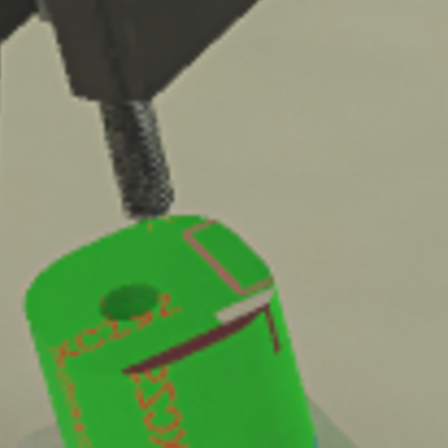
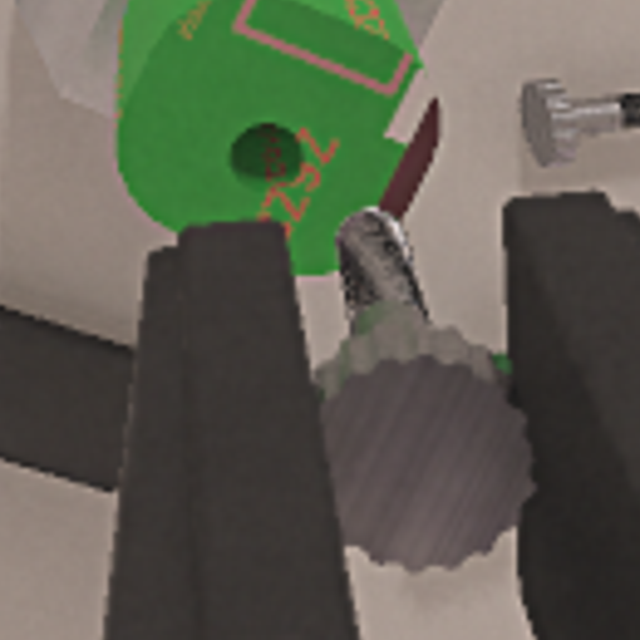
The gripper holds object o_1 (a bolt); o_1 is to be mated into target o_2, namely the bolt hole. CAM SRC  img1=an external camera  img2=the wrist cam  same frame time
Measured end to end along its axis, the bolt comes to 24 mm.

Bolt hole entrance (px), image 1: (128, 302)
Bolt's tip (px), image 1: (149, 209)
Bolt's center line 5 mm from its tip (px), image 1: (138, 158)
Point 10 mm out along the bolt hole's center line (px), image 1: (102, 209)
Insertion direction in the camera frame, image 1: [0.26, 0.90, 0.36]
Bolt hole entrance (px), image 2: (266, 158)
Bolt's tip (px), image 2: (371, 241)
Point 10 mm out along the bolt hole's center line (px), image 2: (279, 233)
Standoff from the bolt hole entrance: 11.5 mm
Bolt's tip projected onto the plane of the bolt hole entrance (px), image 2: (346, 154)
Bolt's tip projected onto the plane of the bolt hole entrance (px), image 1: (179, 316)

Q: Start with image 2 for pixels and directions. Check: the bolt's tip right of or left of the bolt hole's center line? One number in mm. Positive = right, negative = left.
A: +6.0

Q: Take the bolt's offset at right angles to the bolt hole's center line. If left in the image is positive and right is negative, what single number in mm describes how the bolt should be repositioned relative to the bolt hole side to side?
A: +6.0 mm

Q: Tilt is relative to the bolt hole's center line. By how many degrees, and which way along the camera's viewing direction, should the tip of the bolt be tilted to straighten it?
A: 6° toward the camera

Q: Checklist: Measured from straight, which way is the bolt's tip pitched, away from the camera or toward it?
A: The tip is pitched 6° away from the camera.

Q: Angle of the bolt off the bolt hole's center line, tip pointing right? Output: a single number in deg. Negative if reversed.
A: +2
